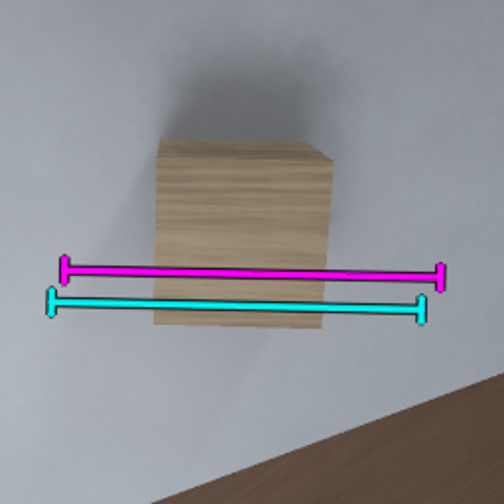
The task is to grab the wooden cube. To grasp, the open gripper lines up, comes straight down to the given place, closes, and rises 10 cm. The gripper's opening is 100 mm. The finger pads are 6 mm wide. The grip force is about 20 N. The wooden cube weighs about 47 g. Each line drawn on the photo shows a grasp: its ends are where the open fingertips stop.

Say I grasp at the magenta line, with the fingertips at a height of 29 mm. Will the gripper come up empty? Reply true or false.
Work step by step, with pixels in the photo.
Open fingertips: (64, 270) and (440, 277)
Way in: clear.
The fingers overlap it by 14 mm from their tips.
Width at the pads: 42 mm
Once gripped, the pads press on it head-on.
Weight: about 47 g
Center of mass: (234, 227), 11 mm horizontally from the middle of where it's gripped
The pads can hold that.
Answer: false
